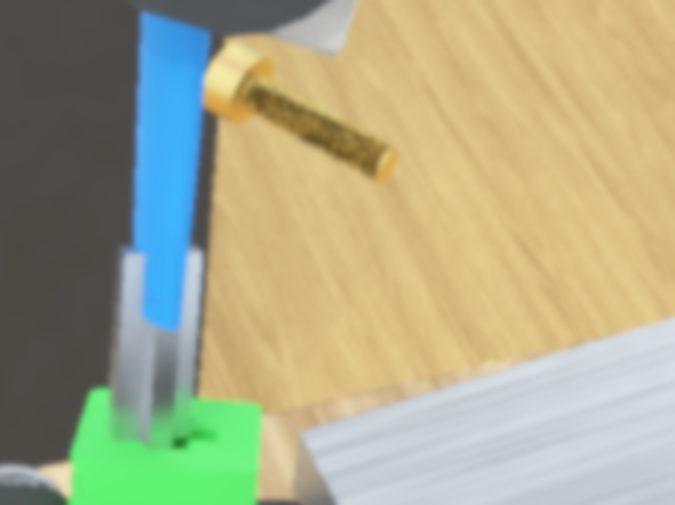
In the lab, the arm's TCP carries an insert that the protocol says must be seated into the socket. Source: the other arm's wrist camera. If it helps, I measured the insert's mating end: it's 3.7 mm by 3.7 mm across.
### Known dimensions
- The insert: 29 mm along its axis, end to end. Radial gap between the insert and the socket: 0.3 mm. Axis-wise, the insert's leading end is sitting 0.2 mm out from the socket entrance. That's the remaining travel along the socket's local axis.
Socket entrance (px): (170, 429)
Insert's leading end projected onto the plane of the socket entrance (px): (147, 437)
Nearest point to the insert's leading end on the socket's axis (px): (170, 426)
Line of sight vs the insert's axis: 67°
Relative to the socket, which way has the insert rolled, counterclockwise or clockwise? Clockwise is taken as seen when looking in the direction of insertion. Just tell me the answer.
Counterclockwise
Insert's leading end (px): (148, 434)
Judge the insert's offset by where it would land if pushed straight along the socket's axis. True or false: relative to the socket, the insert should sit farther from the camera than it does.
True
